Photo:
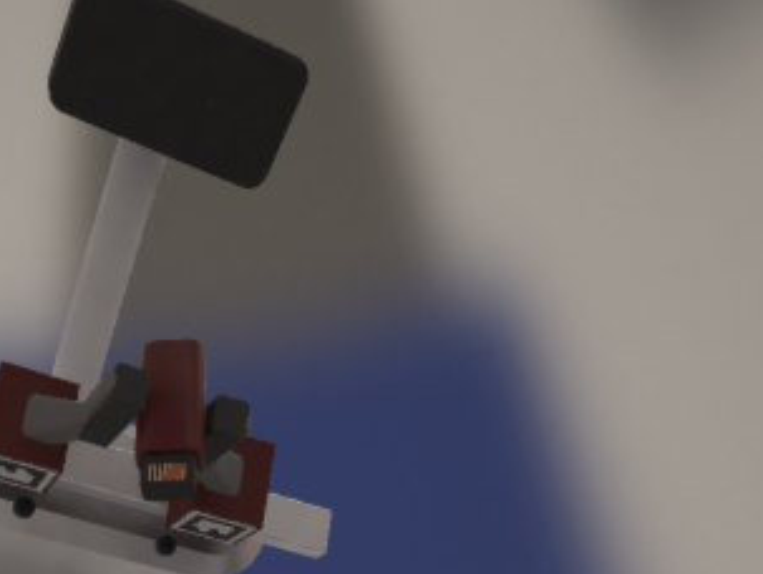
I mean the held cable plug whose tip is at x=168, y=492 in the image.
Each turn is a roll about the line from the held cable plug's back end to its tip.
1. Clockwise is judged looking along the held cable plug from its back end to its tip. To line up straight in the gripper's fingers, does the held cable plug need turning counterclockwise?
yes

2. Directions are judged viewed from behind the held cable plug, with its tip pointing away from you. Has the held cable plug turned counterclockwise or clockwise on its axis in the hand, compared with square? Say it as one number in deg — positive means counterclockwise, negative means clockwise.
-28

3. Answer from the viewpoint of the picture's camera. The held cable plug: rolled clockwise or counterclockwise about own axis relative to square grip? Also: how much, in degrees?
counterclockwise, 28 degrees

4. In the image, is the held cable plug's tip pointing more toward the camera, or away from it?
toward

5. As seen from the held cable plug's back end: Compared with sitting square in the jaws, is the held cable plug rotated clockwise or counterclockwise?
clockwise
